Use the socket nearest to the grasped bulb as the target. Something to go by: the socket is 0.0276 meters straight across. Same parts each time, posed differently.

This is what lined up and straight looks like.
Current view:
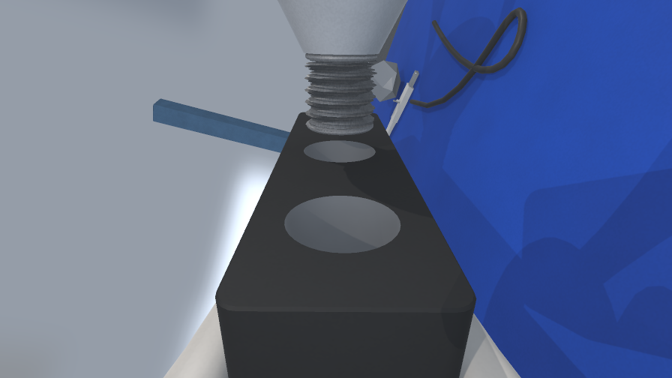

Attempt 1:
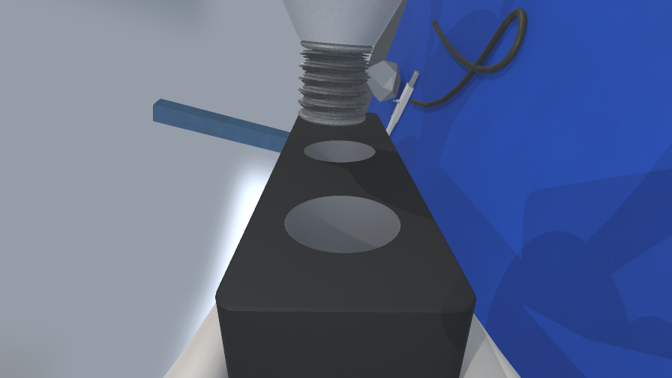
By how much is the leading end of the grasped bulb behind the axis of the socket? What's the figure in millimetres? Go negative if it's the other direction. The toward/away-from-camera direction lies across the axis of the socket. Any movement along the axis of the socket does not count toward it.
0.6
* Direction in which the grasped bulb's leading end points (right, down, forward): [-0.07, 0.91, 0.42]

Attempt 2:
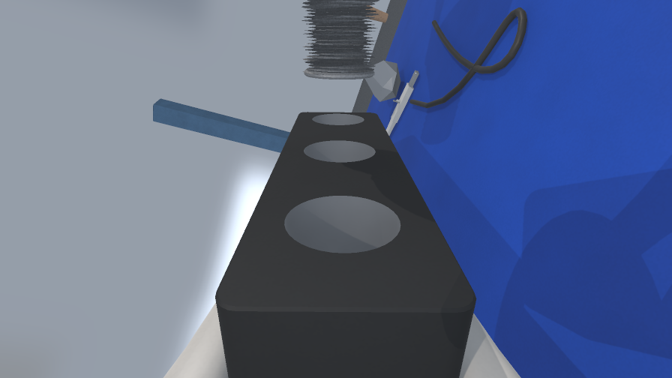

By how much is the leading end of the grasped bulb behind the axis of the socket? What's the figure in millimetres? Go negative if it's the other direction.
0.5
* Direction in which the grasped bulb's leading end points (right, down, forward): [-0.01, 0.92, 0.40]

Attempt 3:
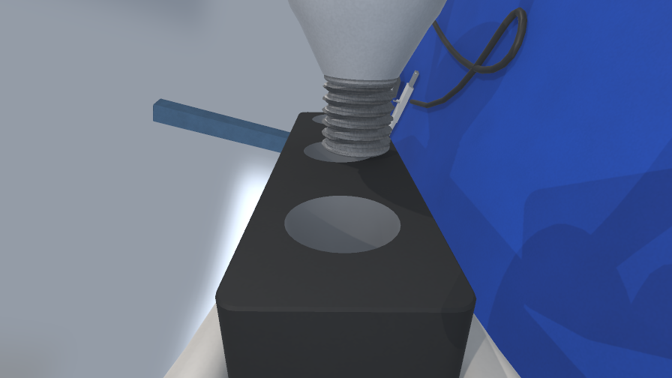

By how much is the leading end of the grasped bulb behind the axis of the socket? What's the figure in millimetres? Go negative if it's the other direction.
-3.2
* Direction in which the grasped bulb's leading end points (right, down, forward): [-0.04, 0.90, 0.43]

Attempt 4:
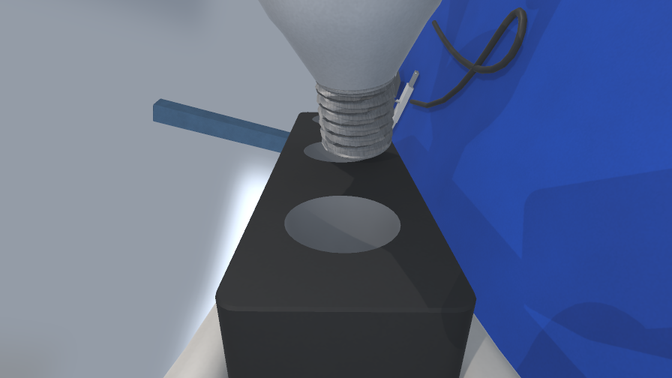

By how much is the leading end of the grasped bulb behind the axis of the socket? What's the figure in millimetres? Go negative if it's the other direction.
-6.3
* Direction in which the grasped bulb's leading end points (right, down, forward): [0.07, 0.74, 0.67]

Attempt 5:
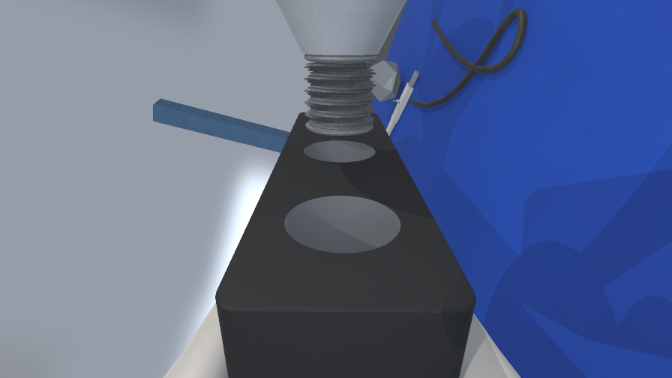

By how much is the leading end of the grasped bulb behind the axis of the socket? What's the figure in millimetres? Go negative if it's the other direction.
-0.5
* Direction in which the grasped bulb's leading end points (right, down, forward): [0.00, 0.92, 0.40]

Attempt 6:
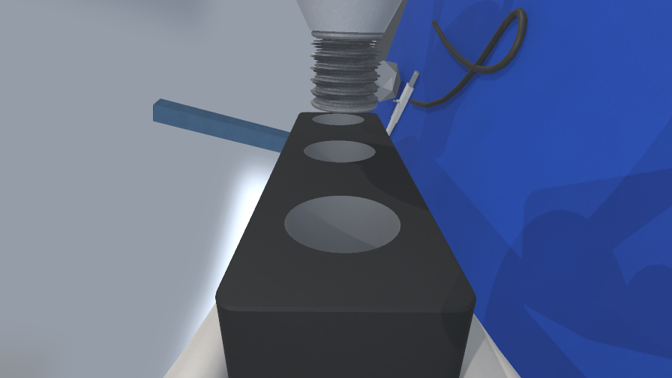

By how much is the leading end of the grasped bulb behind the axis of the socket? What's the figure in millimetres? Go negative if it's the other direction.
5.0
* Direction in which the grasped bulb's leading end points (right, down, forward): [-0.03, 0.90, 0.43]

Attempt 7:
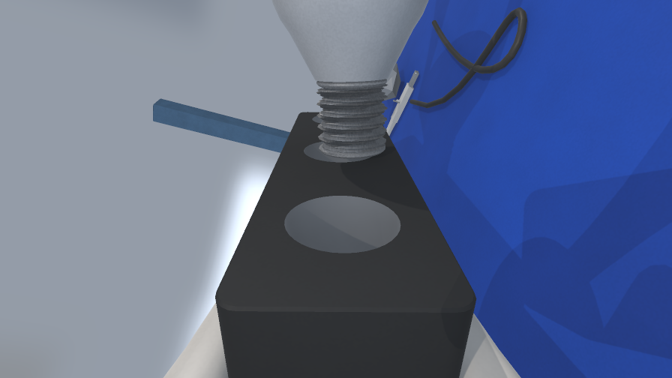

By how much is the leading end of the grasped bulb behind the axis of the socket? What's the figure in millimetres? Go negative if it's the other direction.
-1.1
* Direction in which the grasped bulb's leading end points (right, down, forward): [0.03, 0.93, 0.37]
